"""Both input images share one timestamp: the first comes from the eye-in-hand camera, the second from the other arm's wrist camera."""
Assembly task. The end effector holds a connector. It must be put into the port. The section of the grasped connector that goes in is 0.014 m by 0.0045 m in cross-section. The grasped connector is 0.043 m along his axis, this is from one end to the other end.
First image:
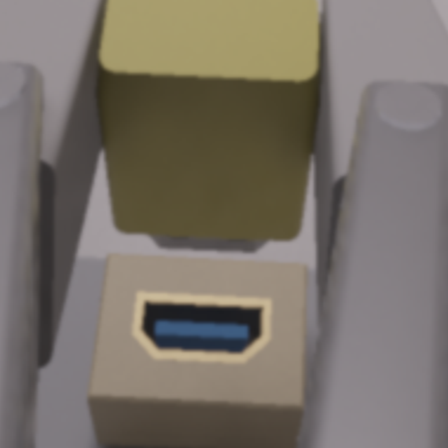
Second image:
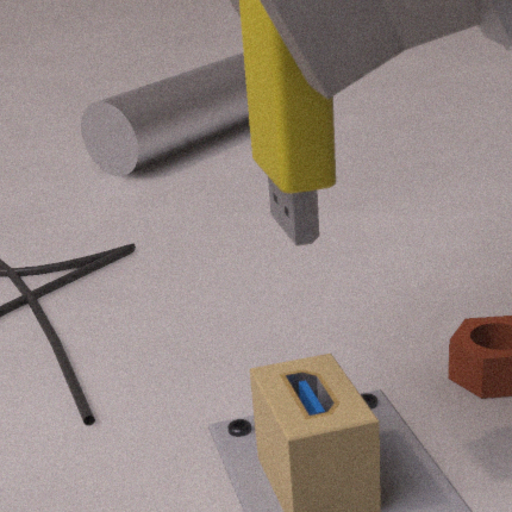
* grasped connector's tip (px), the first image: (209, 229)
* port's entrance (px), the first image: (201, 327)
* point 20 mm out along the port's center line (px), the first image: (201, 268)
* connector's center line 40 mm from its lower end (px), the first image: (211, 44)
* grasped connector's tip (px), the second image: (296, 229)
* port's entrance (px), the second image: (311, 392)
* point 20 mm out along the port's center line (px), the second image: (305, 287)
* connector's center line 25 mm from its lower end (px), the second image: (286, 63)
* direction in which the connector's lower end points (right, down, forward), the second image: [0.01, 0.83, 0.56]
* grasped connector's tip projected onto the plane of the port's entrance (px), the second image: (306, 390)
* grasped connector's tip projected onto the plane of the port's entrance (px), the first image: (208, 322)
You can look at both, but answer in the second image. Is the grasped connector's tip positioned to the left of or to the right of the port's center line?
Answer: left
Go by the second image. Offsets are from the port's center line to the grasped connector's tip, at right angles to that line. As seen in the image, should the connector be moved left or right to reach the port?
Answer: Right
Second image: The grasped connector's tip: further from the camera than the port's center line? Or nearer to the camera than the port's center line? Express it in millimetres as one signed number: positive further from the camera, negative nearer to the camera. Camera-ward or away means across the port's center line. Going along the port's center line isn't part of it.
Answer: +0.6
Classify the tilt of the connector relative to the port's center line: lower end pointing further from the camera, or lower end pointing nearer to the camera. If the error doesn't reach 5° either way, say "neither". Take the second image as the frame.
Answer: neither
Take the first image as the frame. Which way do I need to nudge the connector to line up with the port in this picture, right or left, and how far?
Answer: Left, 0.8 mm
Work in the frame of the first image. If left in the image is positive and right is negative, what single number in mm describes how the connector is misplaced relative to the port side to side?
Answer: -0.8 mm
